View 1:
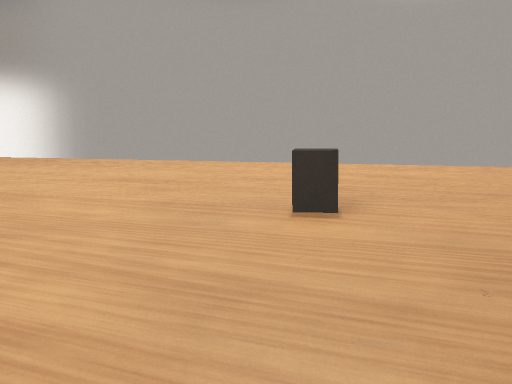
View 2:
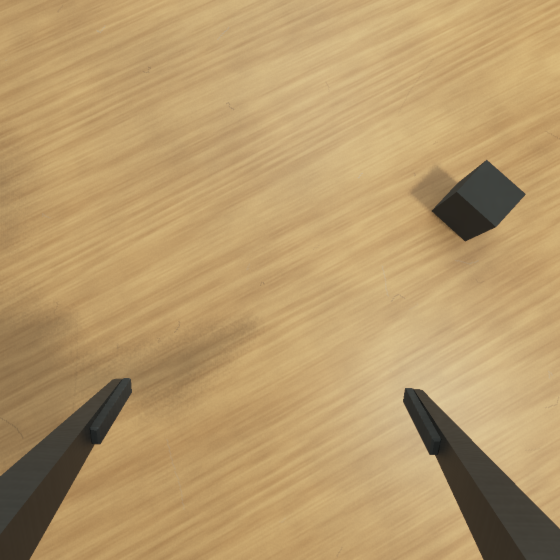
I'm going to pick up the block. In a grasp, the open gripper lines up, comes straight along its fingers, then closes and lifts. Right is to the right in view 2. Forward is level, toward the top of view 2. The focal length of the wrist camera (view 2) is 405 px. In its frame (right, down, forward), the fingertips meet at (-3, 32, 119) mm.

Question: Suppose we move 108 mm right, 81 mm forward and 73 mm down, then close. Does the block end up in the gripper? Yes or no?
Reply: No

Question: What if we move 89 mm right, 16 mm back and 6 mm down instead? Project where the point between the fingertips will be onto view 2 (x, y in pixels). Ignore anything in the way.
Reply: (556, 438)

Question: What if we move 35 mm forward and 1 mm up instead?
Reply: (268, 271)
